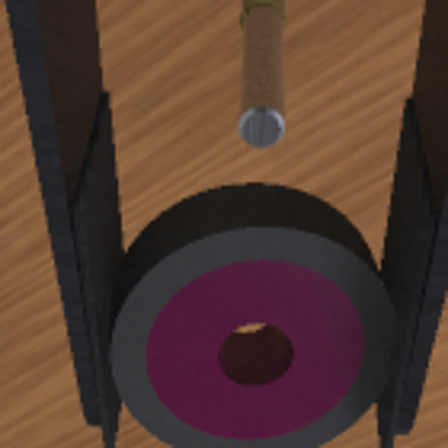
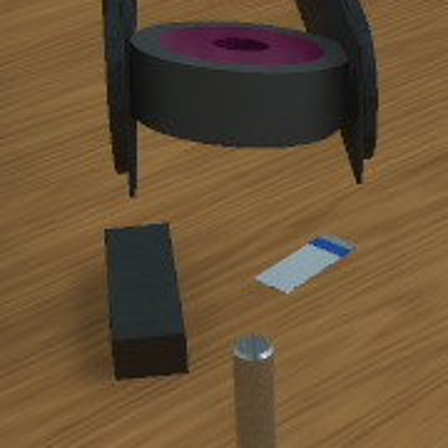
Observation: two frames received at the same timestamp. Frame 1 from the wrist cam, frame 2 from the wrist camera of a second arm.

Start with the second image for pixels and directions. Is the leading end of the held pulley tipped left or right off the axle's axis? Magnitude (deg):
Left, 6.5°
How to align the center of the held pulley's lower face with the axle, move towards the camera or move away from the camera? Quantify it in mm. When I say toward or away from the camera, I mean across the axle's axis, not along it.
Towards, 0.2 mm
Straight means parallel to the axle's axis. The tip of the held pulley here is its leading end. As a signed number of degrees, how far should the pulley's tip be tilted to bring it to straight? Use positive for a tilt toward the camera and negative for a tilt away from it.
-7.4°
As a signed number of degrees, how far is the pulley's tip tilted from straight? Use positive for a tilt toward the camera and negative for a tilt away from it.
+7.4°
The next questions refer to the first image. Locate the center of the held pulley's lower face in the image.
[246, 302]
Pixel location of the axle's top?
[261, 129]
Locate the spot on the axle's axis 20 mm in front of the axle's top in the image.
[260, 196]
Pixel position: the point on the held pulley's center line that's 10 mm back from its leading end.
[254, 346]
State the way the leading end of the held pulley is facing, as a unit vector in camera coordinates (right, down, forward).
[-0.10, -0.59, 0.80]
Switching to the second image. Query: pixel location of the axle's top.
[253, 344]
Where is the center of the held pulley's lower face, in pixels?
[235, 115]
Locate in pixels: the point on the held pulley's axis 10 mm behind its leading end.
[239, 56]
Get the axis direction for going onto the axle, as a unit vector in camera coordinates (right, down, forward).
[0.05, 0.80, 0.60]
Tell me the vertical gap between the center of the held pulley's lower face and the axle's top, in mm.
45.8 mm
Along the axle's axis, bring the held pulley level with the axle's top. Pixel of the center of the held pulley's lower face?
[244, 344]
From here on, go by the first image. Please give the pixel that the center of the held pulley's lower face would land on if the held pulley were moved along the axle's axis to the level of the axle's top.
[251, 128]
